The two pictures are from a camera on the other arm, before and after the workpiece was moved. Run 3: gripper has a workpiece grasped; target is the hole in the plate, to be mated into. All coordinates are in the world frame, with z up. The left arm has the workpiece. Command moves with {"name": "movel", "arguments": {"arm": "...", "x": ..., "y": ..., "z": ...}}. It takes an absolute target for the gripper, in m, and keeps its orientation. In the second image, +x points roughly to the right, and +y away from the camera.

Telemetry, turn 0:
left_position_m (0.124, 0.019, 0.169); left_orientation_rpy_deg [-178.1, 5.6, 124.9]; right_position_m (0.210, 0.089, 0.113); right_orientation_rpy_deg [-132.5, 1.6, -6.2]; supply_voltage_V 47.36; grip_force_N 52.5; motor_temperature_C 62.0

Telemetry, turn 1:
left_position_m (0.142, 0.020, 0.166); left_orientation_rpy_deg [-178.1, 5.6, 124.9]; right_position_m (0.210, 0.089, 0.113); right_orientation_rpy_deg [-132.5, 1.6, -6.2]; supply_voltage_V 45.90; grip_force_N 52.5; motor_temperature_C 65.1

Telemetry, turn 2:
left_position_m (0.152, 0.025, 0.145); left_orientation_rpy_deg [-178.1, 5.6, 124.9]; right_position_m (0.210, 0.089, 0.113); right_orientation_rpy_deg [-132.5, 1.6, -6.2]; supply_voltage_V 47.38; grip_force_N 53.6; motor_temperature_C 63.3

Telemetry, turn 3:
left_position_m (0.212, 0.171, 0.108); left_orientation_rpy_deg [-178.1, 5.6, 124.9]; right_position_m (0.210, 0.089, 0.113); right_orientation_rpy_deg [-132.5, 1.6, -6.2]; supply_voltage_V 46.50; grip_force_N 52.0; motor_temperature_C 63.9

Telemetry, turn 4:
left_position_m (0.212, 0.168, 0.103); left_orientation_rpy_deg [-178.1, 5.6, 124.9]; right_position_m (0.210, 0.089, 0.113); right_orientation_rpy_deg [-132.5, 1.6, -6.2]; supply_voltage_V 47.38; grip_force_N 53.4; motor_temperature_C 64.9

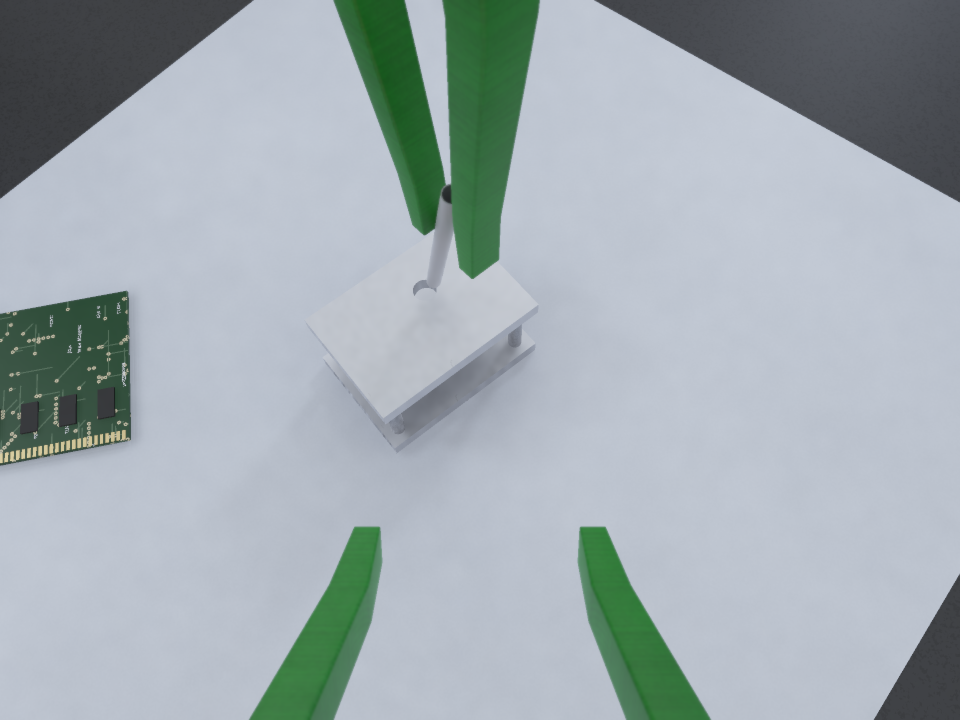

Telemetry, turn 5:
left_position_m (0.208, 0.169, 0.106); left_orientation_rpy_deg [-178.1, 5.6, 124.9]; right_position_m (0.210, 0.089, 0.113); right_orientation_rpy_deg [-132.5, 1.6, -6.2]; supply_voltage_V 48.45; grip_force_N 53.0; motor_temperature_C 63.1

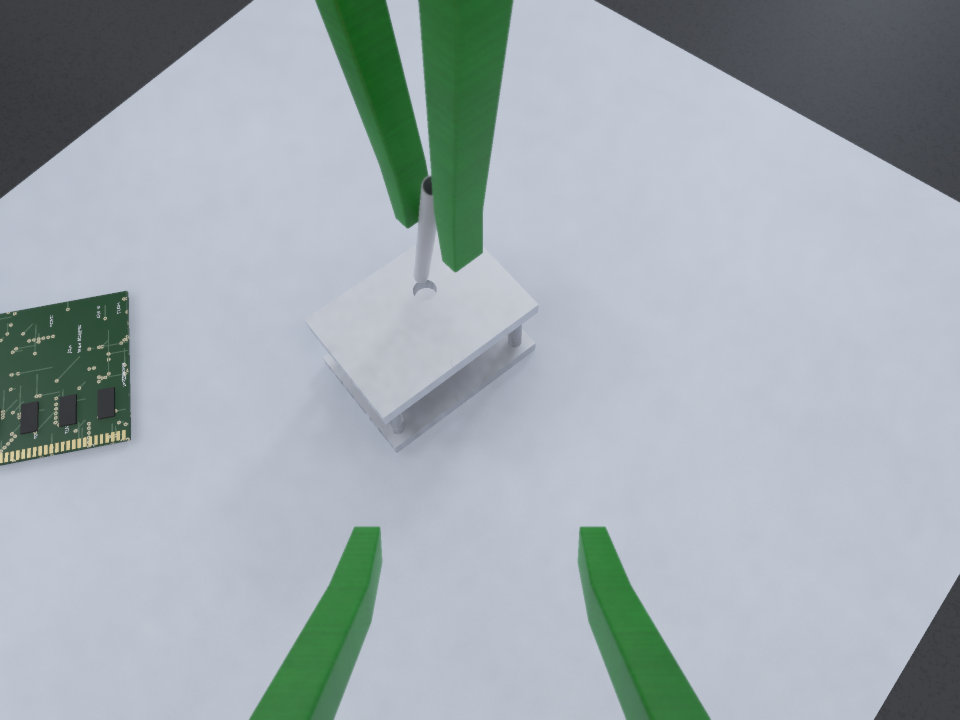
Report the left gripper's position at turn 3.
(0.212, 0.171, 0.108)
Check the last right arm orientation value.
[-132.5, 1.6, -6.2]
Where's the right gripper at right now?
(0.210, 0.089, 0.113)
